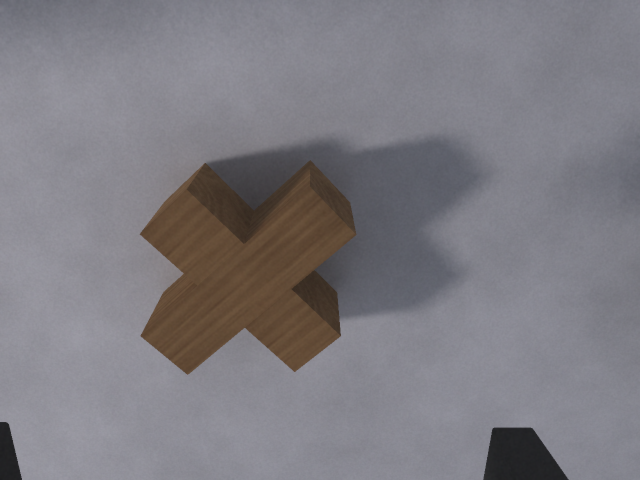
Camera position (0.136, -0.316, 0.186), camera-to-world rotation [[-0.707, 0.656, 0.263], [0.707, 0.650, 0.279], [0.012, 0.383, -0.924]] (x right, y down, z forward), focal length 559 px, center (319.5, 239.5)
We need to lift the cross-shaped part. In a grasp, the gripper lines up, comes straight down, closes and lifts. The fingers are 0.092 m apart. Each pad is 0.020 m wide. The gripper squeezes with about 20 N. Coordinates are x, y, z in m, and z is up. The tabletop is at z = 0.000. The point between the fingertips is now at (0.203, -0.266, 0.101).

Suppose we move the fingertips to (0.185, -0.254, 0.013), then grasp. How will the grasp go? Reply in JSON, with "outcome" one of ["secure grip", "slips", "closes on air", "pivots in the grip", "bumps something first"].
{"outcome": "bumps something first"}
